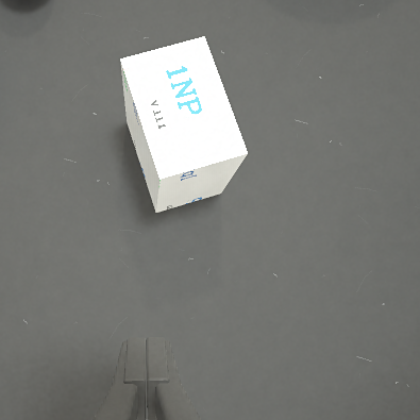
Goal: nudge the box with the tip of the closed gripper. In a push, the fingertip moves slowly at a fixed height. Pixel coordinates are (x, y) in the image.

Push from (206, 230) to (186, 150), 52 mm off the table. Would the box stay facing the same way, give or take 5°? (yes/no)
yes
